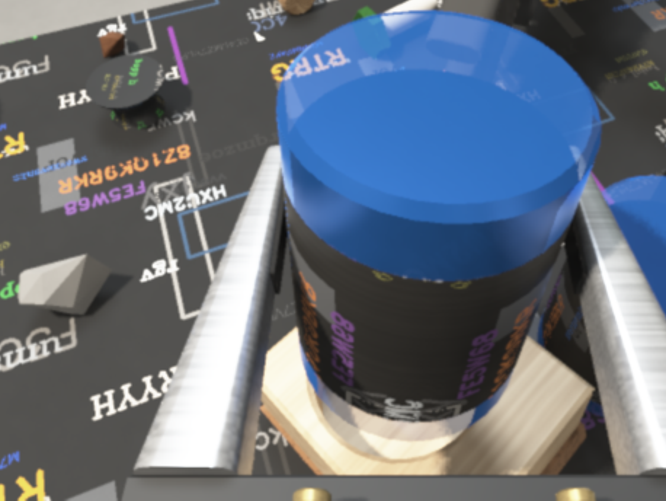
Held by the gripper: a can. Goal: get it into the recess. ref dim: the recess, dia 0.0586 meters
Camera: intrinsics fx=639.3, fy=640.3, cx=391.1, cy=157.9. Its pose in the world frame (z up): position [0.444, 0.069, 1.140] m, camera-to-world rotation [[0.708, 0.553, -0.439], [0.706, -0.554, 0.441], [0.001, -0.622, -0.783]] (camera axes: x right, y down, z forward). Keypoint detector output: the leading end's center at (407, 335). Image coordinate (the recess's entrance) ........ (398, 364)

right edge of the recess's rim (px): (485, 354)
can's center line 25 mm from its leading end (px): (414, 279)
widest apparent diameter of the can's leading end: 200 px
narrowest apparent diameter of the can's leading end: 179 px
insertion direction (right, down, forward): [0.06, 0.67, 0.74]
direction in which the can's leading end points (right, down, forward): [-0.05, 0.71, 0.70]
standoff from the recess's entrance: 50.9 mm
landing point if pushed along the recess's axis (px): (413, 409)
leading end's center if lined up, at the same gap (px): (389, 285)

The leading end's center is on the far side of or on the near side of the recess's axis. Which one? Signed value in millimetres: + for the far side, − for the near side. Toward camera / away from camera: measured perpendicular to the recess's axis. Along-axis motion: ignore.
-15.4

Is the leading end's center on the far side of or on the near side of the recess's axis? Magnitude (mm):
near side, 15.4 mm

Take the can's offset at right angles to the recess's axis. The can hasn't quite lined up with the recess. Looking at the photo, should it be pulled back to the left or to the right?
It should be pulled back to the left.

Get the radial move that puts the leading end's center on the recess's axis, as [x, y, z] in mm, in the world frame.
[-13.9, 7.4, -1.2]

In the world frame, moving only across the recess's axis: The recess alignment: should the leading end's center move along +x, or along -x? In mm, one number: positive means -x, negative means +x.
+13.9

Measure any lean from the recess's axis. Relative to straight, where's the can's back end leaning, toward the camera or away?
It's leaning away from the camera.

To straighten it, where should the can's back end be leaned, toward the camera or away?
It should be leaned toward the camera.

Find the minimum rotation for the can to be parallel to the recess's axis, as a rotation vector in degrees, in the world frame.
[7, -2, 1]

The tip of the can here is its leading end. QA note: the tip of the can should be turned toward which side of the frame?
Right

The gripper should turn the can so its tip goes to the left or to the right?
So the tip goes to the right.
